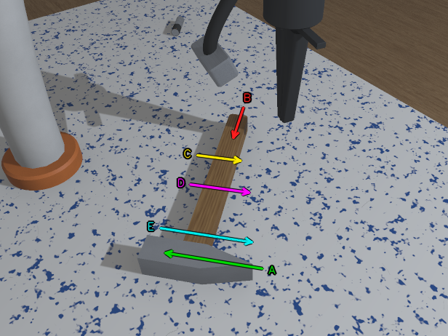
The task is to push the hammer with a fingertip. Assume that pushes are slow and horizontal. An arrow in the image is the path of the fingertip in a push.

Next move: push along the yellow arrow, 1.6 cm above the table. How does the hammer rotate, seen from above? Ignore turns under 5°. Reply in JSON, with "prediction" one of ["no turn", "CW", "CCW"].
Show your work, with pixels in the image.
The push goes from (197, 155) to (240, 160).
In the image, it goes mostly right.
The center of mass is at (191, 250).
The push's line passes above the center of mass.
Pushing right, above the center of mass, turns it clockwise.
Answer: {"prediction": "CW"}
